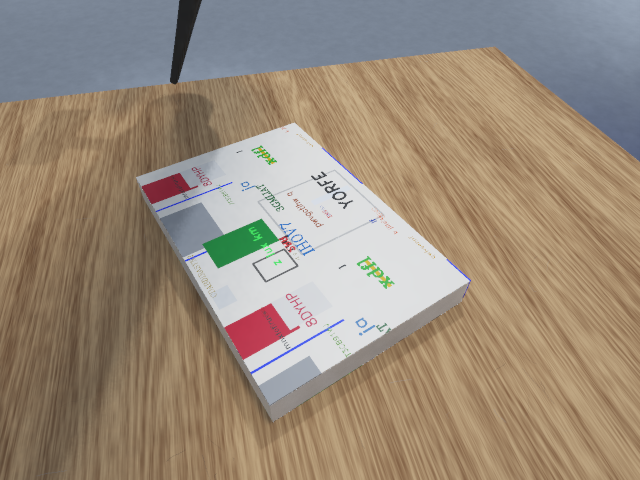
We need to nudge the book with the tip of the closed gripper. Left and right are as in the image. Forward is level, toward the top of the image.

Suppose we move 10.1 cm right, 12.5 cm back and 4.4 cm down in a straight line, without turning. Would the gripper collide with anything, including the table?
Yes
